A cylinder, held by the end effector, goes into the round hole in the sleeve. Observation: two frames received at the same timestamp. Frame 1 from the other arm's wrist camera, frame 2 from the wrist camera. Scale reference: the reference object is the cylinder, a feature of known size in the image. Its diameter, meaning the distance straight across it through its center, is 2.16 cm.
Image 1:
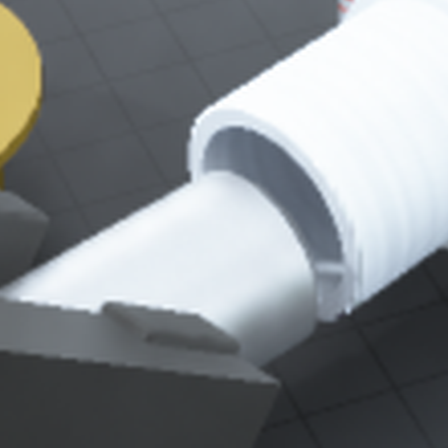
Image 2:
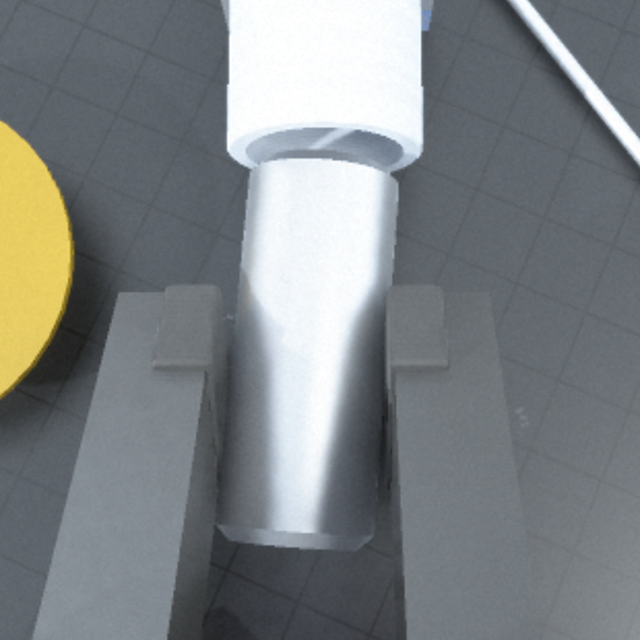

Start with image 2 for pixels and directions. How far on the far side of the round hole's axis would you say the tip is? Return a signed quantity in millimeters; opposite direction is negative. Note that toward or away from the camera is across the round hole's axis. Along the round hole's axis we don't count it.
4.5

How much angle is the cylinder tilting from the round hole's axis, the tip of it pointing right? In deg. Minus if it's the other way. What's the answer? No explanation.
4
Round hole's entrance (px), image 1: (271, 215)
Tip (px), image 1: (268, 249)
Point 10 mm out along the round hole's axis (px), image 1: (207, 258)
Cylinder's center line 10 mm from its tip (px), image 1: (199, 289)
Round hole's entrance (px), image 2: (325, 153)
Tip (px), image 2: (325, 168)
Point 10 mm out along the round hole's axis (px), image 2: (324, 221)
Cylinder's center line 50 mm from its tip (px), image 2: (295, 519)
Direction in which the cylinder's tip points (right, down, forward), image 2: [0.08, -0.98, 0.19]
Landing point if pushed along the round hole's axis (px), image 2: (325, 162)
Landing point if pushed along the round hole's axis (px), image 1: (273, 245)

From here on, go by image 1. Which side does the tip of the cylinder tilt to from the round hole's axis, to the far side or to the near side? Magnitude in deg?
Near side, 3 deg

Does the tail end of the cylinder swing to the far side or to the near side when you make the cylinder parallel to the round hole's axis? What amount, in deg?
Near side, 3 deg
